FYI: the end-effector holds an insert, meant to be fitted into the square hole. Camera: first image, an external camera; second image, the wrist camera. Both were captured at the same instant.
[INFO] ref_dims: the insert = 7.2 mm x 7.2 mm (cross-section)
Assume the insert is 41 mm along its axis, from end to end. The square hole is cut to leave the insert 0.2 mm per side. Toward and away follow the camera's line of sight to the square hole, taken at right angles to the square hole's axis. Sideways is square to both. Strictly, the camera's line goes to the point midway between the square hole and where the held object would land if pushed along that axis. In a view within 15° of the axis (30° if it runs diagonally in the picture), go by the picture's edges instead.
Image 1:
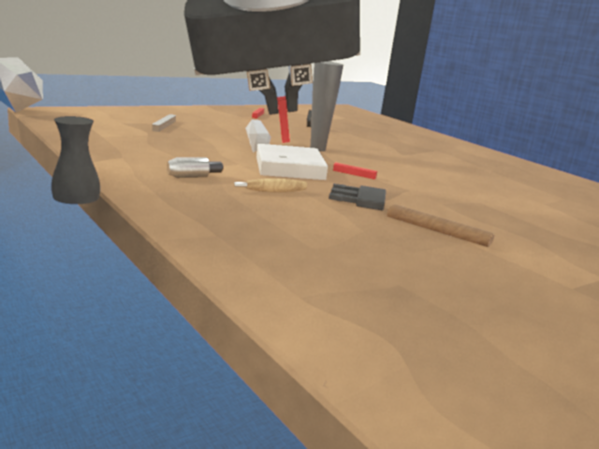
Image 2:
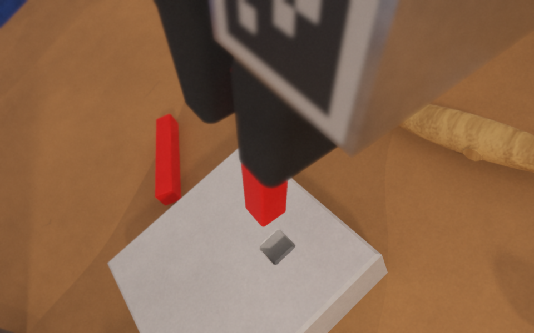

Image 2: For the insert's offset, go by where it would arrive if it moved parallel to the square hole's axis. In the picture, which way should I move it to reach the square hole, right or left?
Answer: left

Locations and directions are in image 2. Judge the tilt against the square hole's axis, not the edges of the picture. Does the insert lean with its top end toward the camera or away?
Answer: toward

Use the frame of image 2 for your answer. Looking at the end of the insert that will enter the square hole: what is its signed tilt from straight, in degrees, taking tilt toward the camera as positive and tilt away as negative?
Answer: -12°

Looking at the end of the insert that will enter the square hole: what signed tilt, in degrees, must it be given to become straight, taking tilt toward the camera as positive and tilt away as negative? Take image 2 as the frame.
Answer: 12°

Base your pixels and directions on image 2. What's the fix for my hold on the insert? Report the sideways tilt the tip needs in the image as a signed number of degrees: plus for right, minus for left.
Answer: 17°

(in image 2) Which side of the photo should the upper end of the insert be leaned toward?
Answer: The left.
